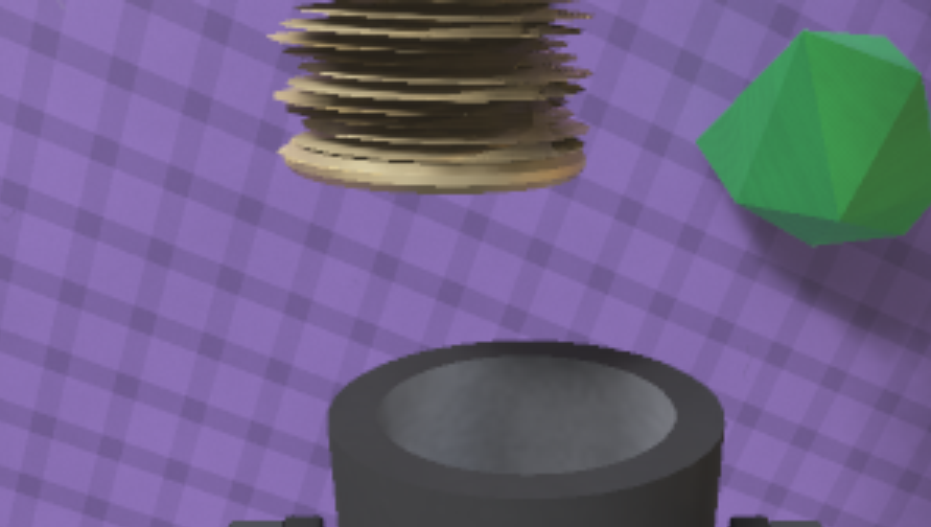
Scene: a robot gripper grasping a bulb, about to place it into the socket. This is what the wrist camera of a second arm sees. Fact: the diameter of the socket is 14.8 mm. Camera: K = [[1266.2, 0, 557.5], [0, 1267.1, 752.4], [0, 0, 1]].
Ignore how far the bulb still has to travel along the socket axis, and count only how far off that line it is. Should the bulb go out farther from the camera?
No
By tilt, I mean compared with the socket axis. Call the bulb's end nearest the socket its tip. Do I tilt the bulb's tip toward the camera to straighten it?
No.
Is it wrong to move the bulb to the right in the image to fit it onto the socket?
No
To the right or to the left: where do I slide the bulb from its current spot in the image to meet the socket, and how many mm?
To the right, 4.0 mm
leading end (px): (436, 169)
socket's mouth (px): (526, 409)
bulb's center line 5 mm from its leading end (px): (433, 42)
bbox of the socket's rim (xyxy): [377, 356, 675, 473]
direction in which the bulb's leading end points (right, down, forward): [-0.03, 0.84, 0.54]
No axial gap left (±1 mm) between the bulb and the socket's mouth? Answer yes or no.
no
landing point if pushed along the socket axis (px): (446, 402)
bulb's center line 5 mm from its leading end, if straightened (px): (430, 43)
